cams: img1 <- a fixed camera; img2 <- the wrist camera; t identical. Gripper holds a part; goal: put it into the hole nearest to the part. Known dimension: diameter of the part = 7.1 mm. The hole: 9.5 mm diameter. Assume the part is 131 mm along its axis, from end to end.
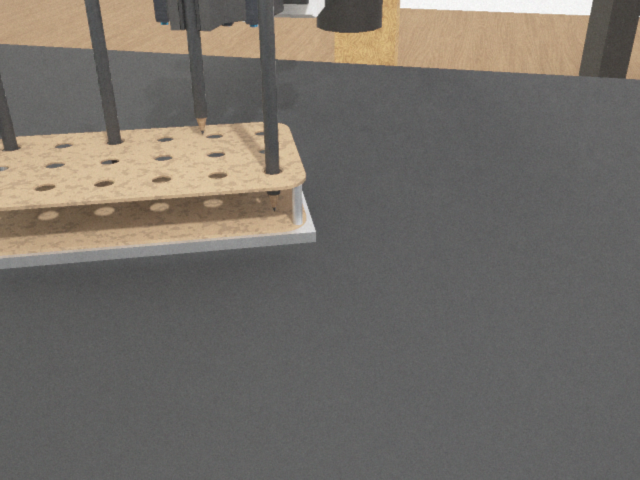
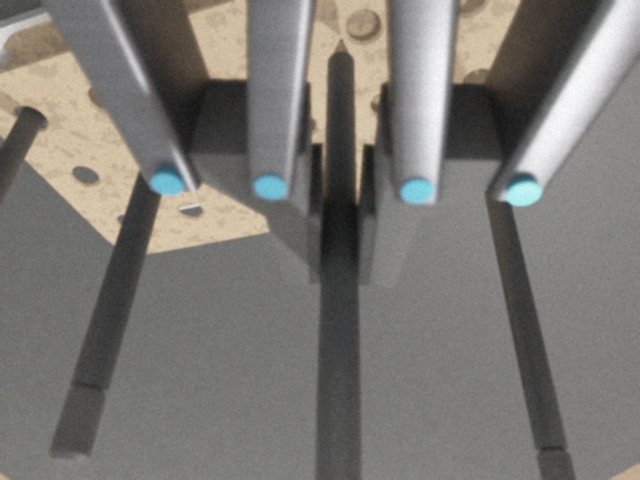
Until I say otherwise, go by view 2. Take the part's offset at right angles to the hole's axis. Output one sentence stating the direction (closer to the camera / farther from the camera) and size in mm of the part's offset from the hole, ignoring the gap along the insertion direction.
The part is 2.7 mm farther from the camera.
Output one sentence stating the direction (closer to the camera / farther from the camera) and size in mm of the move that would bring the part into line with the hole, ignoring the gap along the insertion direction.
Move it 2.7 mm closer to the camera.
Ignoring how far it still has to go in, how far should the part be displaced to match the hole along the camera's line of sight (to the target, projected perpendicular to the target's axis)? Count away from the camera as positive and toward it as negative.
-2.7 mm
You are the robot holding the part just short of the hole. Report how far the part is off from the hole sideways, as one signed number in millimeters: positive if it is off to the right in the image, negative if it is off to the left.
-5.9 mm
